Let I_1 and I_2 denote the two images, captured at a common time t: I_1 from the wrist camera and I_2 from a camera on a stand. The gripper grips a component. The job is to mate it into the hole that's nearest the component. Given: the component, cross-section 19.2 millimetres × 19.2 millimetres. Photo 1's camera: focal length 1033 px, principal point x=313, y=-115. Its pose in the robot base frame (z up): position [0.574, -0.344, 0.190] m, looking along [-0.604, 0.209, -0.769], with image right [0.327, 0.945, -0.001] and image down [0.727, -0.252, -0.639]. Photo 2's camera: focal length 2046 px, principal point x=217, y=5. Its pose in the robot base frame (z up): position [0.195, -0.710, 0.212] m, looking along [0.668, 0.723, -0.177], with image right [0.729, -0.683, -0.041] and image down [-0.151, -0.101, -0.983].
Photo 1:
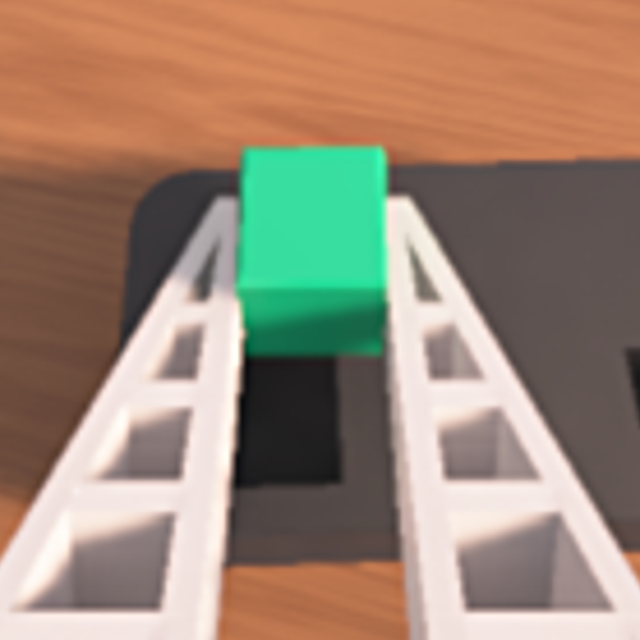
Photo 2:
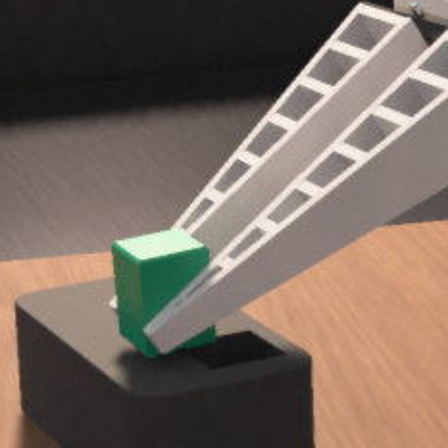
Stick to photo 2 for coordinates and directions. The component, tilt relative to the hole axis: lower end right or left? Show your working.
Lower end at x=167, y=340
20 mm back along its center line: x=161, y=266
If it were straight, that would be at x=164, y=265
The difference has a component of 3.1 px left
At about 3.9 px/mm, that's 3.1 / 3.9 = 0.8 mm
Its tail end leans asin(0.8 / 20) = 2° that way, so its lower end points right
=> right

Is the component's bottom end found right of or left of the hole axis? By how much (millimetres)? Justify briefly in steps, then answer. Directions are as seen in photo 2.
Lower end at x=167, y=340, hole at x=230, y=349
Gap along the axis ≈ 2.9 mm
Pushed straight in, it lands at x=168, y=350
Its miss has a component of 62.2 px left
Scale that way ≈ 3.87 px/mm
Offset = 62.2 / 3.87 = 16.1 mm
=> 16.1 mm left

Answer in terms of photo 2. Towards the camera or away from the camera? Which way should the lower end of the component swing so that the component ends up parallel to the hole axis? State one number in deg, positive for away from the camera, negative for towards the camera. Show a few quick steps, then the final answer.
Lower end at x=167, y=340
20 mm back along its center line: x=161, y=266
If it were straight, that would be at x=164, y=265
The difference has a component of 0.6 px towards the camera
At about 1.18 px/mm, that's 0.6 / 1.18 = 0.5 mm
Its tail end leans asin(0.5 / 20) = 1° that way, so its lower end points away from the camera
=> -1

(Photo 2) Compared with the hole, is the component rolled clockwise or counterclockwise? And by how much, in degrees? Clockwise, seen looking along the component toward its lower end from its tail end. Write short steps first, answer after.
Across its lower end, its midline runs from x=136, y=347 to x=199, y=332
Matched to the hole, that would run from x=136, y=347 to x=198, y=332
So it's rolled about 2° clockwise
=> 2 deg clockwise

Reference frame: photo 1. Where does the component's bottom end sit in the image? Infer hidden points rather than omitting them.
x=313, y=288

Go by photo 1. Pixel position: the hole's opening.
x=262, y=399

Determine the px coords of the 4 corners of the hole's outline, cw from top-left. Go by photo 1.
x=188, y=321, x=336, y=317, x=343, y=485, x=180, y=490

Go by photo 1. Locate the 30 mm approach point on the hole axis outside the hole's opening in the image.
x=252, y=335

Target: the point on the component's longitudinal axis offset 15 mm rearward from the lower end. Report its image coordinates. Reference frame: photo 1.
x=312, y=246

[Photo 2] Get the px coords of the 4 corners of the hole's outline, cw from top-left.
x=174, y=344, x=249, y=329, x=287, y=353, x=210, y=370

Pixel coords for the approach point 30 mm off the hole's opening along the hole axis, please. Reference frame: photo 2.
x=226, y=237

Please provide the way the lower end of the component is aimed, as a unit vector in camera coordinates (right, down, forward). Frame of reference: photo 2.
[0.08, 0.98, 0.20]

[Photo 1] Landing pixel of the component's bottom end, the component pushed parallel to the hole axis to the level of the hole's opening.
x=313, y=295

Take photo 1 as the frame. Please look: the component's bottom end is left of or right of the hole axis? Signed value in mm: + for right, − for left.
8.3

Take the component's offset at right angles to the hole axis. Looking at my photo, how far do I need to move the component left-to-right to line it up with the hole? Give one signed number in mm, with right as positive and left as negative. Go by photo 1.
-8.3 mm

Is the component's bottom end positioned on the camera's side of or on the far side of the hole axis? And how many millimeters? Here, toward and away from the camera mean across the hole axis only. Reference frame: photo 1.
13.8 mm to the far side

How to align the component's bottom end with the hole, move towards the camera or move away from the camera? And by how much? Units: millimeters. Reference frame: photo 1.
13.8 mm towards
